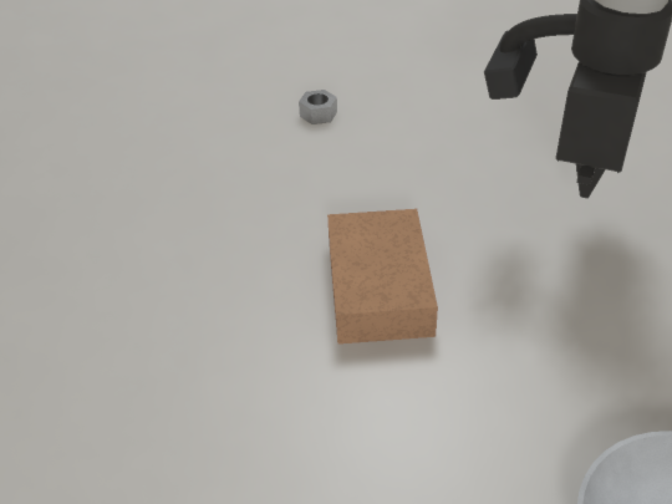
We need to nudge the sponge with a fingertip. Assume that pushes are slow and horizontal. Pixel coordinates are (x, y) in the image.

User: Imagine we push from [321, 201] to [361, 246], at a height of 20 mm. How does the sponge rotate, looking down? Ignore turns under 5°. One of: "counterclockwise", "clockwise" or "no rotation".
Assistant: no rotation
